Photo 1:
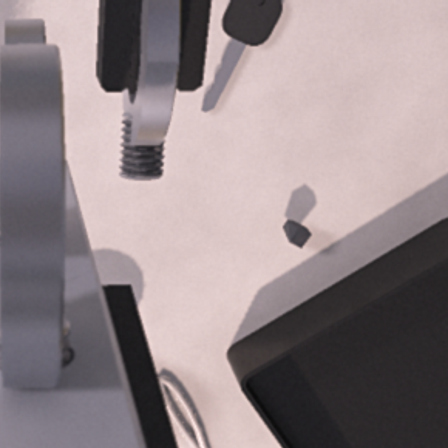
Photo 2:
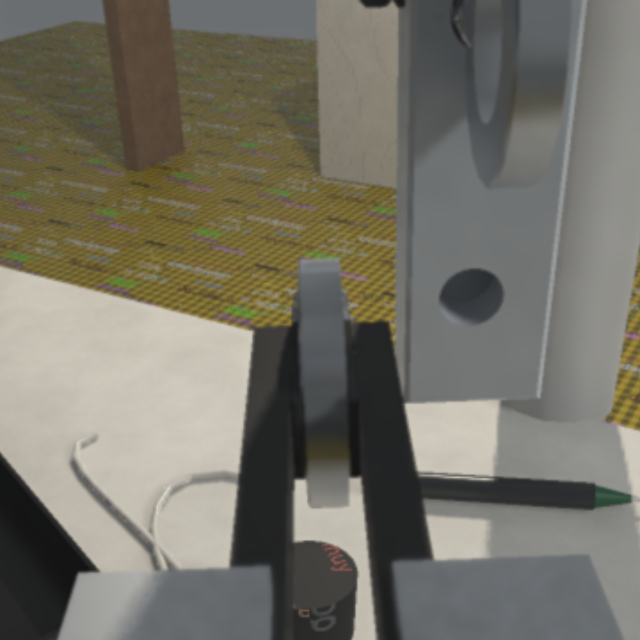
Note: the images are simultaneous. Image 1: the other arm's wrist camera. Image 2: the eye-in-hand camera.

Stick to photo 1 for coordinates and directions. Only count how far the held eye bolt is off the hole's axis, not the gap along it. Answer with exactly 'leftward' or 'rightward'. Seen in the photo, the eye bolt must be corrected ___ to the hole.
leftward
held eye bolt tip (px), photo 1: [140, 176]
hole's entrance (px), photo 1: [22, 177]
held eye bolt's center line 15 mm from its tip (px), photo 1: [146, 86]
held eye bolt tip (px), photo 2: [320, 303]
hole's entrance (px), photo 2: [471, 297]
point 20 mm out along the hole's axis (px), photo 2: [496, 375]
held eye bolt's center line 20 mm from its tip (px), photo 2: [323, 382]
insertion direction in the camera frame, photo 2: [0.00, -0.58, 0.81]
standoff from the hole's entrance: 0.1 mm
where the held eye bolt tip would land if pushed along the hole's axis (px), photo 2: [320, 303]
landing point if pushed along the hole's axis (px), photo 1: [140, 176]
